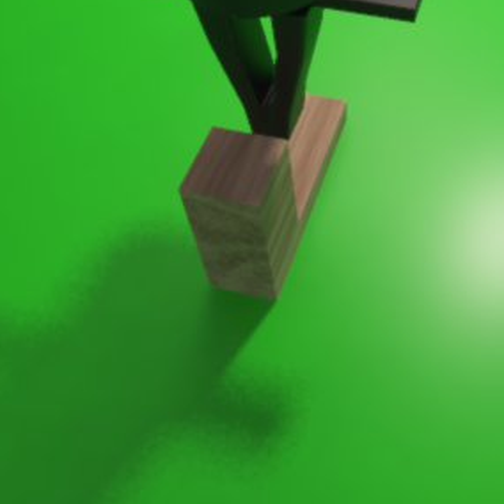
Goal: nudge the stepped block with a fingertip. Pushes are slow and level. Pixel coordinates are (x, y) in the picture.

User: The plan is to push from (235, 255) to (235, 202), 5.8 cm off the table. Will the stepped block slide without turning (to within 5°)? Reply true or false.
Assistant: true
